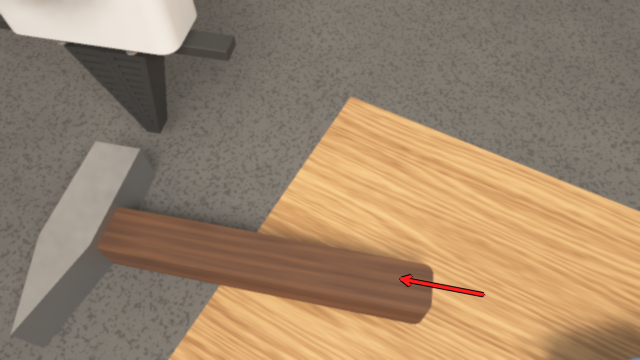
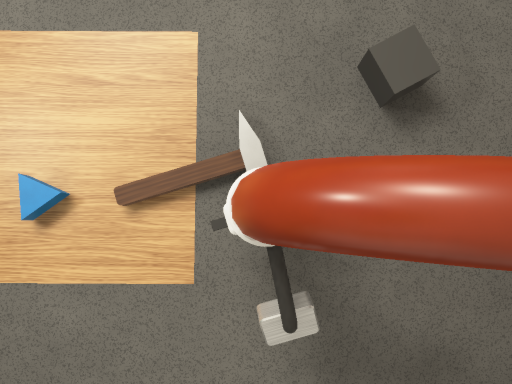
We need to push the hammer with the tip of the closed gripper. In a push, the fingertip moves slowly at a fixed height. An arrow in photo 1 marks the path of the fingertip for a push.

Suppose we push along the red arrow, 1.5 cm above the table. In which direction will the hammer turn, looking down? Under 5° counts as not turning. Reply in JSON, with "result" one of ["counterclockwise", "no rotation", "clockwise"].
{"result": "no rotation"}
